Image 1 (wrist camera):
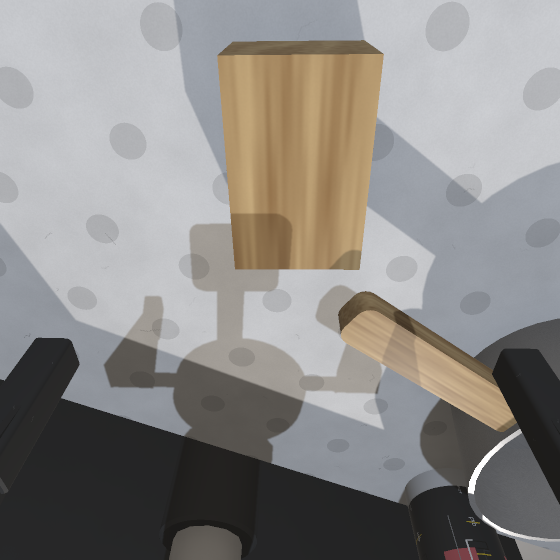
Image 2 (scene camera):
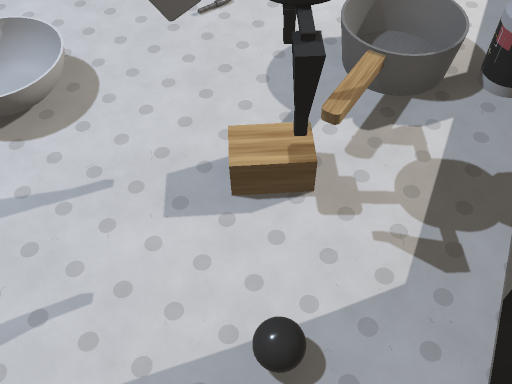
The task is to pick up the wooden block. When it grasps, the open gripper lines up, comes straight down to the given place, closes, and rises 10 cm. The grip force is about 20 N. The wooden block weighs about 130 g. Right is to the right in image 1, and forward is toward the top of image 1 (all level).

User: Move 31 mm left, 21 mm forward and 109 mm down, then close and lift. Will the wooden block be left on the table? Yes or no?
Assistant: Yes

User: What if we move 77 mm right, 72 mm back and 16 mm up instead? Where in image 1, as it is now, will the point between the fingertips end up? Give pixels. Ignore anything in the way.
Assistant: [520, 557]

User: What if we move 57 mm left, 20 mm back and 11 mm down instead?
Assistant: [103, 374]

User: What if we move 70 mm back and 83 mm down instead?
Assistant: [286, 340]
